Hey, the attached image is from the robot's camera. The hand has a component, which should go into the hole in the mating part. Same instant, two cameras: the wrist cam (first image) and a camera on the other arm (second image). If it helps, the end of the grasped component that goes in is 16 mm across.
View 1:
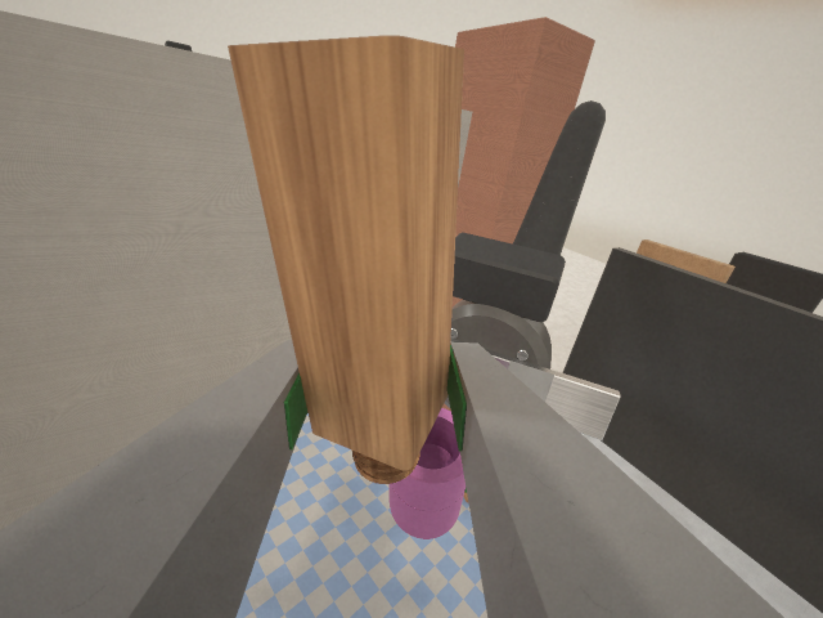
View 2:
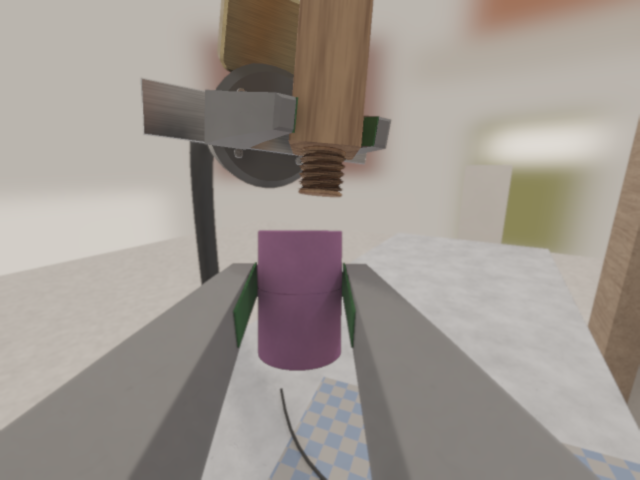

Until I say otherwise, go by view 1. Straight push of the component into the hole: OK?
No. Tilt the component's back end 3 degrees to the right and 5 degrees nearer to the camera, pivoting on its tip. Shift the component 11.3 mm to the right and 12.5 mm further from the camera. Then push it straight in.
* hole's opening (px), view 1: [431, 440]
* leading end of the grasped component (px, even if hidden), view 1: [386, 454]
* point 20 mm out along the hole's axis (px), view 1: [437, 394]
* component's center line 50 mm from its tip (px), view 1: [372, 259]
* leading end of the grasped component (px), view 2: [320, 195]
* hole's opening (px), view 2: [300, 230]
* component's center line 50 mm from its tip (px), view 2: [332, 42]
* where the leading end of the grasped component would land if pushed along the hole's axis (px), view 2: [319, 230]
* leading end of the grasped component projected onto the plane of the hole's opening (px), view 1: [387, 480]
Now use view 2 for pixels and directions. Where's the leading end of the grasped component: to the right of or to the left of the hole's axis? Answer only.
right
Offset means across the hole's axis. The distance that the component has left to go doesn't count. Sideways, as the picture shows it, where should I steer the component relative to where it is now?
Further left
